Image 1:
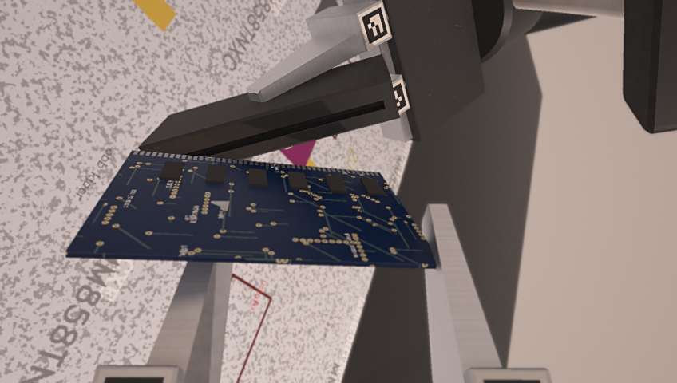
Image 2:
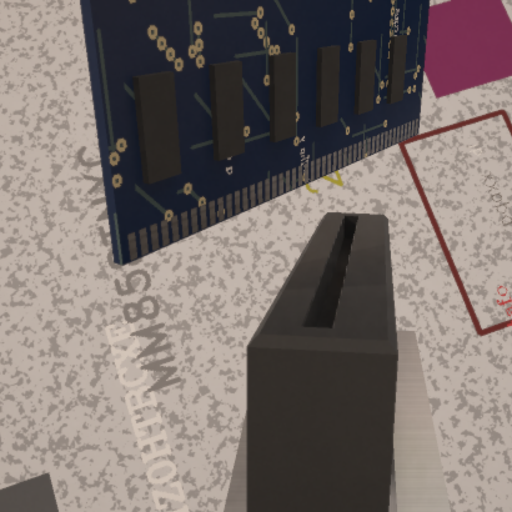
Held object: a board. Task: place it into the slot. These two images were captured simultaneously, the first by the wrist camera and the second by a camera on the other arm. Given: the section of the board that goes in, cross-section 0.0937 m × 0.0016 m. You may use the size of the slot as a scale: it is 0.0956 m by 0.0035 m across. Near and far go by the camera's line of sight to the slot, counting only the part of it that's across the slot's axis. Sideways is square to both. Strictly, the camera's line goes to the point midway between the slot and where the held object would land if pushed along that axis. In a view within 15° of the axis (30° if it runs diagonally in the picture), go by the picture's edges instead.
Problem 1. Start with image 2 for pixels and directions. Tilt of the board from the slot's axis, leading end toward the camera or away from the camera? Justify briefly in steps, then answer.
If it were straight, the board would be seen about 85° from end-on
It's seen about 73° from end-on
Its tail end leans 85 - 73 = 12° toward the camera, so its leading end points away from the camera
Answer: Away

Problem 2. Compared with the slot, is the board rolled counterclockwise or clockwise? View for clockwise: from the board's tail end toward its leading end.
Clockwise

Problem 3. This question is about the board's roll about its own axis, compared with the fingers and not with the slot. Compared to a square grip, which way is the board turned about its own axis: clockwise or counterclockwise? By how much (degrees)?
Clockwise, 9 degrees

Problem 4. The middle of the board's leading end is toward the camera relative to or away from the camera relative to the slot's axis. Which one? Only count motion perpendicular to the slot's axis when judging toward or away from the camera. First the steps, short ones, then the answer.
Image 2: leading end at (311,180), slot at (340,250)
Image 1: leading end at (264,163), slot at (268,135)
Let g be the gap along the axis, d the offset away from image 2's camera, and s the offset to the right in image 2
s ≈ -5.9 mm
In image 2 it looks 12.8 mm out along the axis: 0.98 g + 0.19 d = 12.8
In image 1 it looks 2.3 mm across the axis (right is positive): -0.73 d - 0.68 s = 2.3
Solving: g = 12.6 mm, d = 2.3 mm
Answer: Away
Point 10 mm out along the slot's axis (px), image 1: (264,146)
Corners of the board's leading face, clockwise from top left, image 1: (139,150), (374,171), (373,175), (139,154)
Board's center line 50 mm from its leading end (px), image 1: (271,230)
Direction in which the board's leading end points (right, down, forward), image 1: [-0.20, -0.44, 0.88]
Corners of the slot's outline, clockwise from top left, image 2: (344,215), (358,216), (332,326), (303,324)
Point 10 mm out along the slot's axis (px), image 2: (342,197)
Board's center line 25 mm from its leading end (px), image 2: (312,36)
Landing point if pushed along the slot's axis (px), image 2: (309,247)
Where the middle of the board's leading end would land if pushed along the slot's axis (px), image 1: (269,150)
